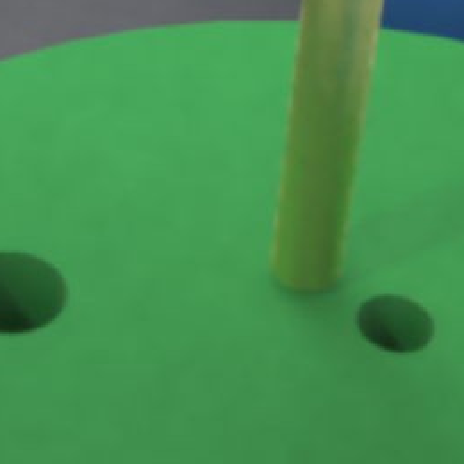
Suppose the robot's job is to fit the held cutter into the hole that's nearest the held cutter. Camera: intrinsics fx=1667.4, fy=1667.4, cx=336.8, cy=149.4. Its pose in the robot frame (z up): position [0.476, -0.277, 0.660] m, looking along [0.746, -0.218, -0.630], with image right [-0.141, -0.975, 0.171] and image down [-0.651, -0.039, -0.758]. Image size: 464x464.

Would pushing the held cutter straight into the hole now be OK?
No. Tilt the held cutter's tail end 3 degrees to the right, pivoting on its leading end. Move the held cutter 8.0 mm to the right and 2.9 mm toward the viewer. Then guide it straight in.
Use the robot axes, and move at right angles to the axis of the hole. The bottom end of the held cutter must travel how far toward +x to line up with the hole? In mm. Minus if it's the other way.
-5.3
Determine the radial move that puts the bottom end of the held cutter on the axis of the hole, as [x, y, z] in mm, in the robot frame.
[-5.3, -6.7, 0.0]
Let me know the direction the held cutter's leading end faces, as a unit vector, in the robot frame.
[0.00, -0.06, -1.00]
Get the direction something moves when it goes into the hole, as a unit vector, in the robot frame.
[0.00, 0.00, -1.00]
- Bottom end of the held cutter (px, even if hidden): [304, 271]
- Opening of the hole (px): [395, 323]
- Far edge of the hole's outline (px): [401, 296]
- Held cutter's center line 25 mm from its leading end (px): [339, 19]
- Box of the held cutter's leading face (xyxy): [277, 251, 331, 290]
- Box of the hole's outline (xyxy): [356, 294, 434, 353]
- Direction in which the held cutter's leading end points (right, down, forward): [-0.11, 0.76, 0.64]
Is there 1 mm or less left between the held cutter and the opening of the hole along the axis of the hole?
Yes
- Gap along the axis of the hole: 0.3 mm
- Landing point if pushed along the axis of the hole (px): [303, 273]
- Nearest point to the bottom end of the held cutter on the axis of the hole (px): [396, 320]
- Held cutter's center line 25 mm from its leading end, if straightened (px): [360, 19]
